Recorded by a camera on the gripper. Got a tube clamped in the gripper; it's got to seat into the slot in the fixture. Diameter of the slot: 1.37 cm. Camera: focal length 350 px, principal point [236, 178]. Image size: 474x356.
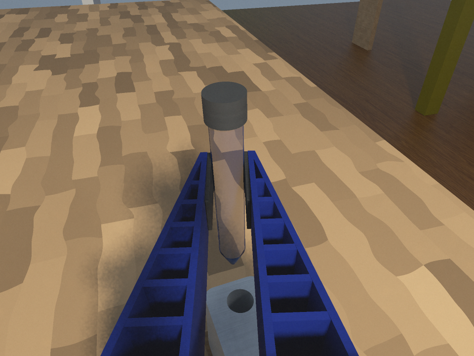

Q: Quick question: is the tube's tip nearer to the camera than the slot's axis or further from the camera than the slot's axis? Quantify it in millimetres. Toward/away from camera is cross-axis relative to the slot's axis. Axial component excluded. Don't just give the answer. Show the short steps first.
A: Tip at [233, 261], slot at [240, 300]
Gap along the axis ≈ 13.5 mm
Pushed straight in, it lands at [233, 278]
Its miss has a component of 22.0 px further from the camera
Scale that way ≈ 1.65 px/mm
Offset = 22.0 / 1.65 = 13.3 mm
Answer: Further, 13.3 mm
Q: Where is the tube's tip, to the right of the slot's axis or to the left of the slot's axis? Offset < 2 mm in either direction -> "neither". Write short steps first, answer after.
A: Tip at [233, 261], slot at [240, 300]
Gap along the axis ≈ 13.5 mm
Pushed straight in, it lands at [233, 278]
Its miss has a component of 7.4 px to the left
Scale that way ≈ 1.93 px/mm
Offset = 7.4 / 1.93 = 3.8 mm
Answer: Left
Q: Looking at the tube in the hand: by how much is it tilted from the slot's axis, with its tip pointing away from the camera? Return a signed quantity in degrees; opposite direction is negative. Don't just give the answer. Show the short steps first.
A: If it were straight, the tube would be seen about 40° from end-on
It's seen about 36° from end-on
Its back end leans 40 - 36 = 4° nearer to the camera, so its tip points further from the camera
Answer: 4
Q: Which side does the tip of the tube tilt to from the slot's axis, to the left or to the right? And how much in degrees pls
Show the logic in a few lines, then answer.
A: Tip at [233, 261]
50 mm back along its center line: [229, 189]
If it were straight, that would be at [232, 184]
The difference has a component of 3.4 px to the left
At about 2.38 px/mm, that's 3.4 / 2.38 = 1.4 mm
Its back end leans asin(1.4 / 50) = 2° that way, so its tip points to the right
Answer: Right, 2°
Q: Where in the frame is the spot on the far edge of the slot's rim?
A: [240, 289]
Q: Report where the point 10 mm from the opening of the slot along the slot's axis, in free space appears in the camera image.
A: [240, 288]
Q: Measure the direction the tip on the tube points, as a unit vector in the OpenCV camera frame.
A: [0.02, 0.76, 0.65]
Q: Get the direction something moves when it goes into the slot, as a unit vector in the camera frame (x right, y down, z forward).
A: [0.00, 0.80, 0.60]
